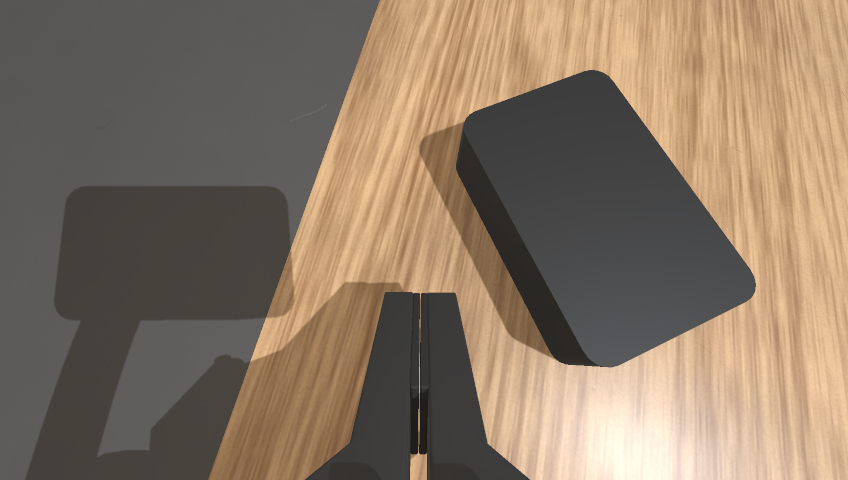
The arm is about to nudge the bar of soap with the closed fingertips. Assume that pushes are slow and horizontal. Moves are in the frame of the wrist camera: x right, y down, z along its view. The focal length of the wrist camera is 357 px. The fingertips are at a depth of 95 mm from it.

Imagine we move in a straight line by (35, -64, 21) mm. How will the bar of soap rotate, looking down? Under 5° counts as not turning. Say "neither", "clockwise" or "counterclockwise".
clockwise

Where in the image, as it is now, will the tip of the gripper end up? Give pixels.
(527, 112)

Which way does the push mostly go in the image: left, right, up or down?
up

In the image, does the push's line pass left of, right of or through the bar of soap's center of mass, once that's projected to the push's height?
Left of it
